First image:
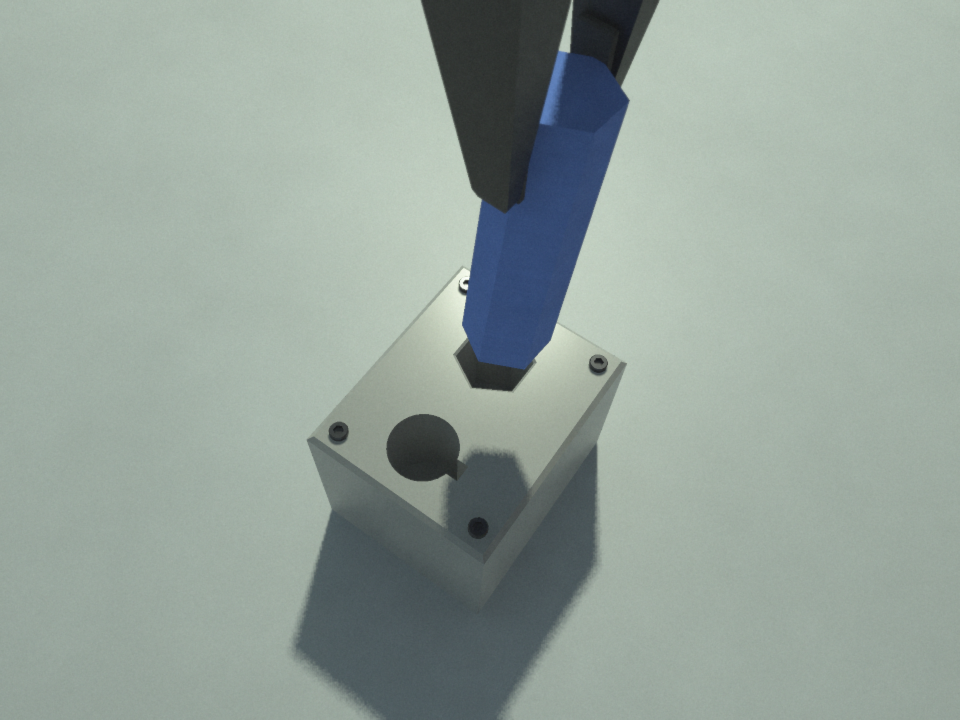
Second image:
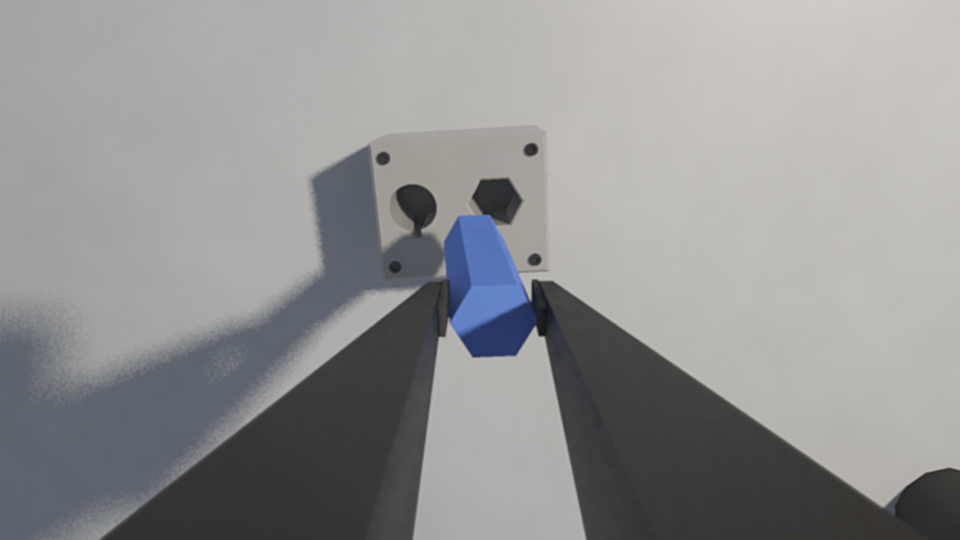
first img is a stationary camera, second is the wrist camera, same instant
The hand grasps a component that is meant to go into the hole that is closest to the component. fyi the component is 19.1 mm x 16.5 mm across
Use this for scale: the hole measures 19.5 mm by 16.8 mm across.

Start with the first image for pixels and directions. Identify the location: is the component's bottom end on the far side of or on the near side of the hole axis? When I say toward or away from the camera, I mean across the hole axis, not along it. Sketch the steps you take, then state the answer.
Tip at [506, 332], hole at [494, 358]
Gap along the axis ≈ 28.4 mm
Pushed straight in, it lands at [499, 394]
Its miss has a component of 35.3 px to the near side
Scale that way ≈ 3.59 px/mm
Offset = 35.3 / 3.59 = 9.8 mm
Answer: Near side

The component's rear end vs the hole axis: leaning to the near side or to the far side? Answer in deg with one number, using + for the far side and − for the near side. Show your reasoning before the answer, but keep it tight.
If it were straight, the component would be seen about 32° from end-on
It's seen about 35° from end-on
Its rear end leans 35 - 32 = 3° to the far side, so its tip points to the near side
Answer: +3

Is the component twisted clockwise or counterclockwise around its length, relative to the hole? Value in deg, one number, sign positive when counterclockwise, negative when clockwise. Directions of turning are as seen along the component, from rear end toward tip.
-3

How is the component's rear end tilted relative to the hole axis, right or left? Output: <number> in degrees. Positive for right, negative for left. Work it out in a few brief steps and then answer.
Tip at [506, 332]
50 mm back along its center line: [548, 159]
If it were straight, that would be at [525, 167]
The difference has a component of 22.2 px right
At about 6.28 px/mm, that's 22.2 / 6.28 = 3.5 mm
Its rear end leans asin(3.5 / 50) = 4° that way, so its tip points left
Answer: +4

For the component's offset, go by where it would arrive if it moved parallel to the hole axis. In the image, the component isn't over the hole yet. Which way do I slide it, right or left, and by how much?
Left, 2.0 mm

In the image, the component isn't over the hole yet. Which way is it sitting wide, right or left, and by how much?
Right, 2.0 mm
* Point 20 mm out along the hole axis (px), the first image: [499, 314]
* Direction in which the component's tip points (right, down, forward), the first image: [-0.11, 0.53, 0.84]
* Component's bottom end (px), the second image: [474, 240]
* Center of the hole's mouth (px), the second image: [495, 202]
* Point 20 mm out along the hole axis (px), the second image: [496, 213]
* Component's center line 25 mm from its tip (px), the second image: [480, 265]
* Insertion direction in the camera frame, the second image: [0.00, -0.28, 0.96]
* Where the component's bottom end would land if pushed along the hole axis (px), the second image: [474, 222]

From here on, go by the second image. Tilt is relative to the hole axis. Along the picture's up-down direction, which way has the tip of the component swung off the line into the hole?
Upward

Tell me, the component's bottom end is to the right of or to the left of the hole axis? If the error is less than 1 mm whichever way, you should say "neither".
Left

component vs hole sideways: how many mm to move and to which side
7.2 mm, right
